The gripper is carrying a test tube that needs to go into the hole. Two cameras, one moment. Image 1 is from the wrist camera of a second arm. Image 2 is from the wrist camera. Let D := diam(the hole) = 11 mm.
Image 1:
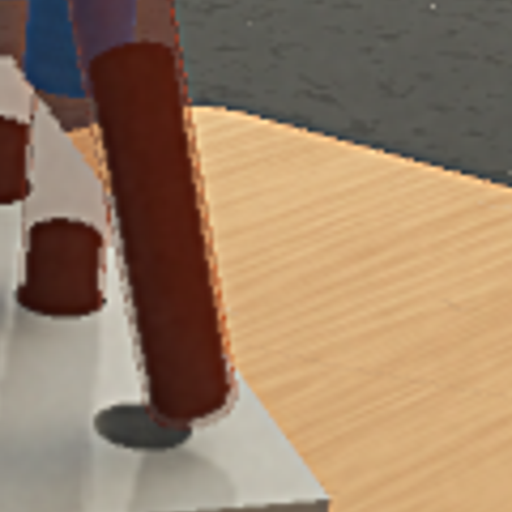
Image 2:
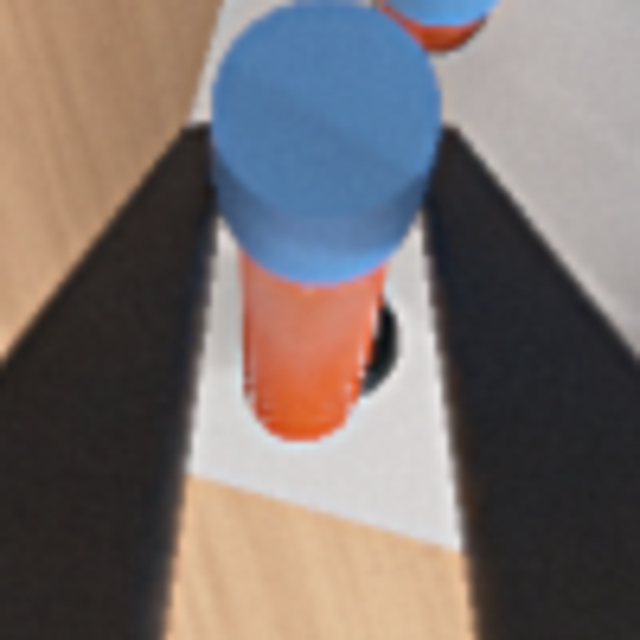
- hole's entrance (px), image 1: (142, 426)
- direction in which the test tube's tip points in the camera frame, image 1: [0.18, 0.82, 0.54]
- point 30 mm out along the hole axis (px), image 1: (166, 175)
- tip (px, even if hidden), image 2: (301, 385)

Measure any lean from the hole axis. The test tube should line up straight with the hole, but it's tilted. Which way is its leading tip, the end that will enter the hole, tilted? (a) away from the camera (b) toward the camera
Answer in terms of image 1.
a
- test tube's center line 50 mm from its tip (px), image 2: (314, 236)
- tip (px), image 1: (192, 406)
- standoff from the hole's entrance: 3.3 mm
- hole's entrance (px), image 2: (340, 339)
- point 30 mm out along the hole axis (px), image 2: (334, 354)
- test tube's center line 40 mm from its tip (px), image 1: (134, 81)

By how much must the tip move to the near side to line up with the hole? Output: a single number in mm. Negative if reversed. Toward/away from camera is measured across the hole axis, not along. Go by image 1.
-0.4

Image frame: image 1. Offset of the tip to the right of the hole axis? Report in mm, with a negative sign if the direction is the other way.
5.2
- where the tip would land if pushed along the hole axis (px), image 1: (189, 432)
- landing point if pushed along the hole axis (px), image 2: (303, 383)
